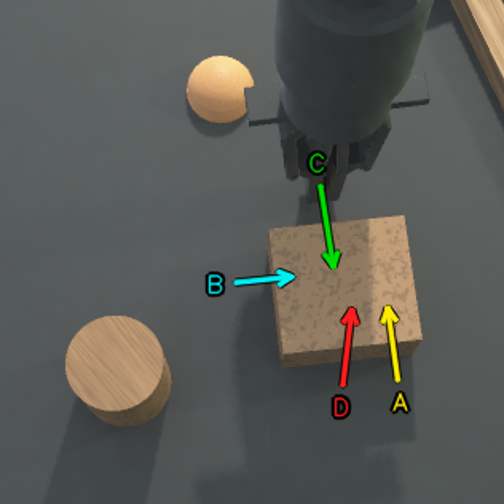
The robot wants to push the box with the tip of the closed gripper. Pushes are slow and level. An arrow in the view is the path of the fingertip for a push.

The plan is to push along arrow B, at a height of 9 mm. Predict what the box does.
It slides, and turns clockwise by about 5° (seen from above).
